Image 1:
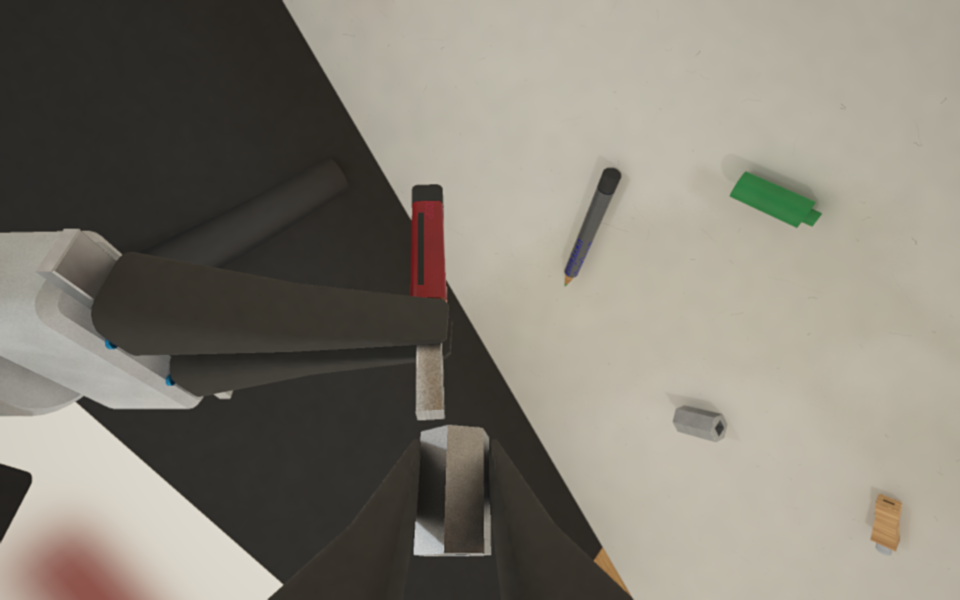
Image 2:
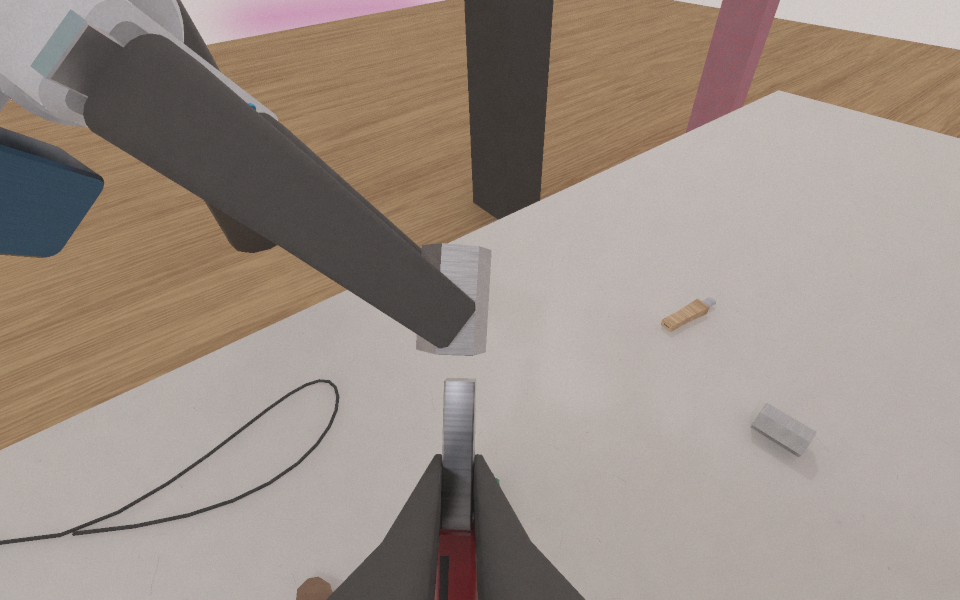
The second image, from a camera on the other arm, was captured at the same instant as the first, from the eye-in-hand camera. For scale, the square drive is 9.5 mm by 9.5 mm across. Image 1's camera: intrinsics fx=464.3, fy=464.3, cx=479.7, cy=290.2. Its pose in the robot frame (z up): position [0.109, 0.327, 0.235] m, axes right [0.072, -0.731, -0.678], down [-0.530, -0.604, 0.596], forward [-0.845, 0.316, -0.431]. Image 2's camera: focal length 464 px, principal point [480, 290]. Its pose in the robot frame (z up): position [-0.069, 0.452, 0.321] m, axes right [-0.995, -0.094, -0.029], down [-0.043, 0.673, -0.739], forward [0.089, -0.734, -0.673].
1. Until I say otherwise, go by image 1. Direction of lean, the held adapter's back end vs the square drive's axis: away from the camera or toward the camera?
away
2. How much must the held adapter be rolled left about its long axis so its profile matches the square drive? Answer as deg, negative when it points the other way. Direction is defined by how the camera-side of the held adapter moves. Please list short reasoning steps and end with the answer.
Across its leading end, its midline runs from [425, 435] to [486, 432]
Matched to the square drive, that would run from [424, 434] to [486, 434]
So it's rolled about 12° left
So: -12
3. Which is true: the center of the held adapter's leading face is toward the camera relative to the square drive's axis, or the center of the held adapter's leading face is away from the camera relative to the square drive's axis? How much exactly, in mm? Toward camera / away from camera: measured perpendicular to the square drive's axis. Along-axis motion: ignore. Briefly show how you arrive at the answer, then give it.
Image 1: leading end at [455, 434], square drive at [430, 415]
Image 2: leading end at [451, 351], square drive at [460, 379]
Let g be the gap along the axis, d the offset away from image 1's camera, and s the offset to the right in image 1
s ≈ 8.3 mm
In image 1 it looks 6.4 mm out along the axis: 0.95 g + 0.32 d - 0.01 s = 6.4
In image 2 it looks -3.4 mm across the axis (right is positive): 0.99 d + 0.11 s = -3.4
Solving: g = 8.3 mm, d = -4.4 mm
So: toward, 4.4 mm
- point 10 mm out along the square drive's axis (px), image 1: [430, 444]
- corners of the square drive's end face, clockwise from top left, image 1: [415, 411], [443, 409], [444, 418], [417, 420]
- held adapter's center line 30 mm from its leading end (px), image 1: [453, 536]
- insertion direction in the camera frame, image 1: [-0.07, -0.83, 0.55]
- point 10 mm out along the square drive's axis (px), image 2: [461, 347]
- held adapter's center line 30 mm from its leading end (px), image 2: [456, 261]
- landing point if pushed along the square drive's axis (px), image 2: [450, 376]
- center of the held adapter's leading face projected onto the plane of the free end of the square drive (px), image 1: [454, 409]
